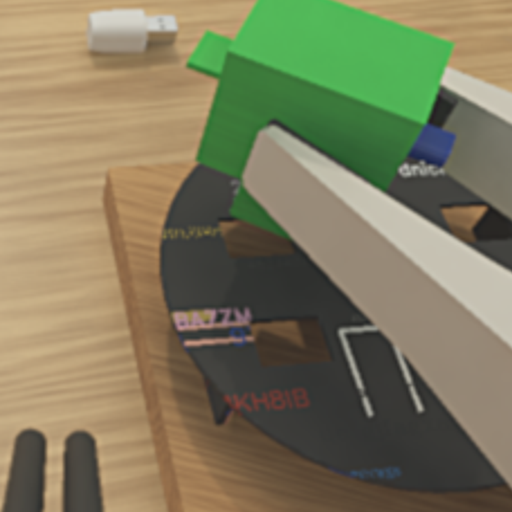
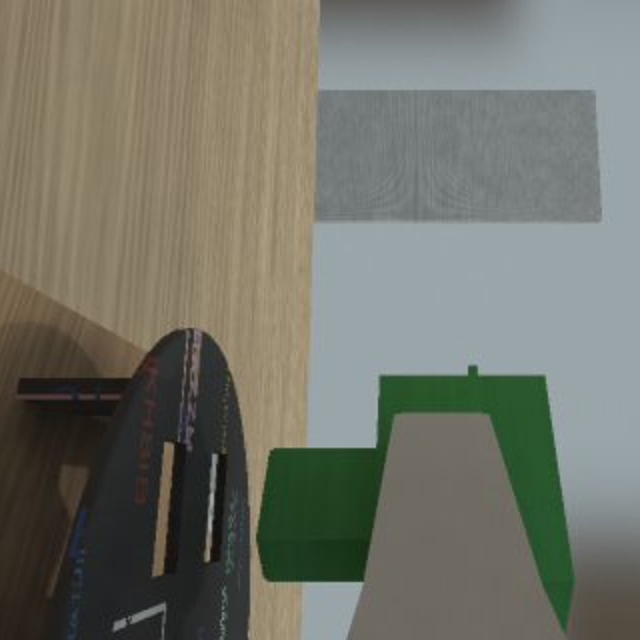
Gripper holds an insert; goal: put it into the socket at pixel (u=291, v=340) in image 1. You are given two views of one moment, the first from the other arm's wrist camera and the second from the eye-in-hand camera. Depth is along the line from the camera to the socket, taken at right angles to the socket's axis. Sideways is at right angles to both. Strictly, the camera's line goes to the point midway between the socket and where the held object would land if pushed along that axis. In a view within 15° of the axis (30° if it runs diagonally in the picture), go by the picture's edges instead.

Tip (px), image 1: (271, 211)
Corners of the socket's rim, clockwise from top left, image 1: (247, 320), (319, 314), (335, 360), (261, 367)
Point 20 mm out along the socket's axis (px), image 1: (317, 295)
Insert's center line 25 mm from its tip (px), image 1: (300, 144)
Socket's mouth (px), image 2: (170, 507)
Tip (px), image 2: (266, 513)
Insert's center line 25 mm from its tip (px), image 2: (399, 513)
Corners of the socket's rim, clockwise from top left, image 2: (164, 438), (187, 444), (176, 574), (151, 581)
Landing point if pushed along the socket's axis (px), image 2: (216, 513)
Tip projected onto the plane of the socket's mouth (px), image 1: (261, 233)

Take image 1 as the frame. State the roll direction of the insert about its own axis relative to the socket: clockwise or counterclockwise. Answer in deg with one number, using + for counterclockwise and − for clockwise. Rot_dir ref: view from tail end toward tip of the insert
-34

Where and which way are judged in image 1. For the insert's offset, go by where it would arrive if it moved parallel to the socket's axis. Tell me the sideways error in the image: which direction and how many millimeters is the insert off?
Left, 19.4 mm

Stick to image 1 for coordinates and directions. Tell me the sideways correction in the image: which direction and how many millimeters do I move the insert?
Right, 19.4 mm

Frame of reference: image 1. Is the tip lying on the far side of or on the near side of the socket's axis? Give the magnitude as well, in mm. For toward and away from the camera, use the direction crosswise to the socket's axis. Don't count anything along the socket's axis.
Far side, 28.8 mm

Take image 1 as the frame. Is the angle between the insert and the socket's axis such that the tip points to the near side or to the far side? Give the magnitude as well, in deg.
0 deg

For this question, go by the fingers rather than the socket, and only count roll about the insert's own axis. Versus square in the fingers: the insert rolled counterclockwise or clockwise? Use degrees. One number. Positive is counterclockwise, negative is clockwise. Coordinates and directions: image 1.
+18

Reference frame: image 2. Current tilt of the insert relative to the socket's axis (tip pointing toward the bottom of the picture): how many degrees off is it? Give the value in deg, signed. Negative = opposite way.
0
